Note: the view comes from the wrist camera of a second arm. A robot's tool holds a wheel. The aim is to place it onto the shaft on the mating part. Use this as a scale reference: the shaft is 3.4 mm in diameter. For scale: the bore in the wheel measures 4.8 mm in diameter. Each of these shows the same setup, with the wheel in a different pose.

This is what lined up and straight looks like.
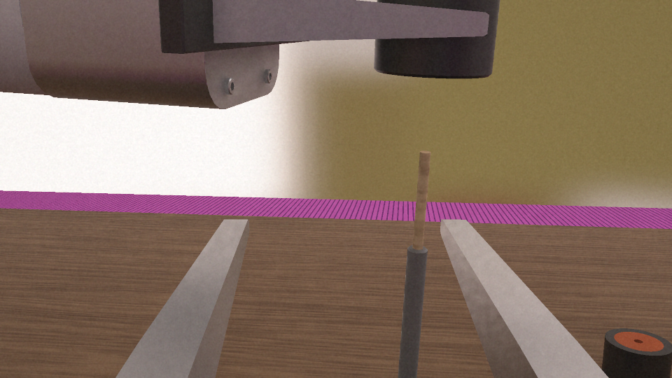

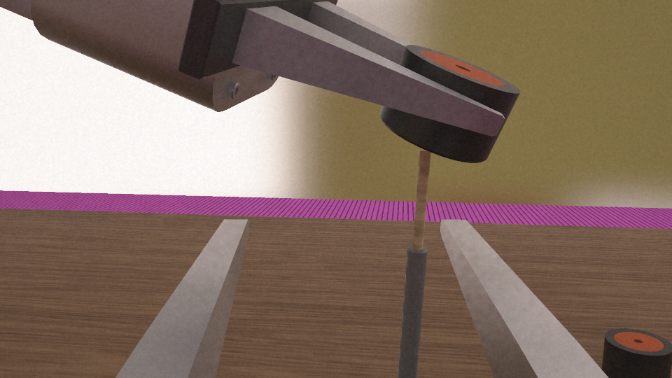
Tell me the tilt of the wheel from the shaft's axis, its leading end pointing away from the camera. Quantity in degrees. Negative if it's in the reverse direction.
5

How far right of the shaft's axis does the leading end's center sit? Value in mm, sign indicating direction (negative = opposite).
1.7

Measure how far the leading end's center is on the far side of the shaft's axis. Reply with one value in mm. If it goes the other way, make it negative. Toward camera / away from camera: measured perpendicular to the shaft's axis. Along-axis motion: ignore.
-4.2
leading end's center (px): (432, 136)

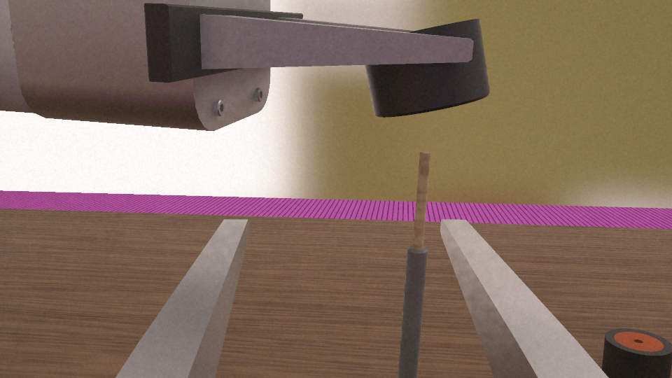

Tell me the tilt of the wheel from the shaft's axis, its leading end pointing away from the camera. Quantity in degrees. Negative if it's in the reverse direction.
-2

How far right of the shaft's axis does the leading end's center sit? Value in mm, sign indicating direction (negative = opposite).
0.7

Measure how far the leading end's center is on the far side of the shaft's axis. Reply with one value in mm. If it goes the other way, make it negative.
-1.2
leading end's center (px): (431, 105)

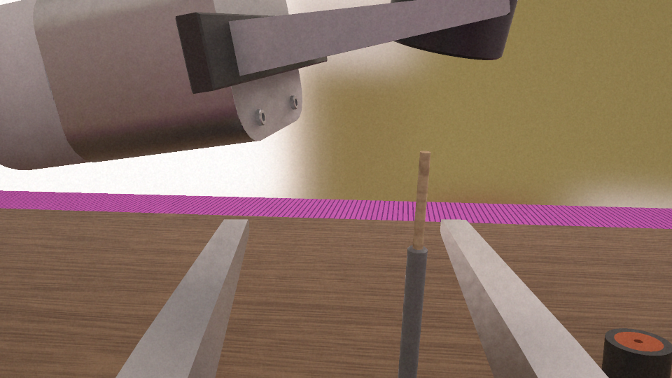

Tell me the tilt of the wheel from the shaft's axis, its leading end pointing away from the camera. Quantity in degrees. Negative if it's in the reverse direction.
5

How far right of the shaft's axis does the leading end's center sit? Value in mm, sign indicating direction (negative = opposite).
2.4

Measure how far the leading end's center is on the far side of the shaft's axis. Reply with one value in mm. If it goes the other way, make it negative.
-0.1
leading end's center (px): (442, 46)

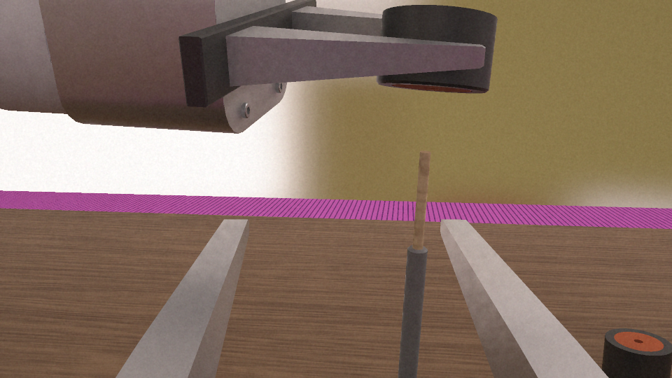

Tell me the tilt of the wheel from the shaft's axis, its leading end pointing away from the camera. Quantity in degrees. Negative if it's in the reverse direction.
-9

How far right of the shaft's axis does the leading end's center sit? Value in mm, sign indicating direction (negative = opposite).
0.3

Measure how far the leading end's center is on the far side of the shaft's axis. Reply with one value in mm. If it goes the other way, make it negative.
6.4
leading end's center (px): (431, 88)

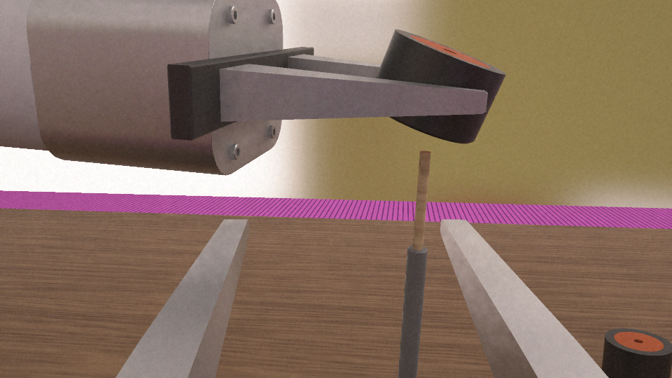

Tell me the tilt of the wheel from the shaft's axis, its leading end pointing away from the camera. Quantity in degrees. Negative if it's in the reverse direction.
2

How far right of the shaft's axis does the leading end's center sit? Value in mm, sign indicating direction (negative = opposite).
-2.2

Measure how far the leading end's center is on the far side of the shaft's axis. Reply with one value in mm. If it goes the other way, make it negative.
-0.6
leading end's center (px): (420, 119)
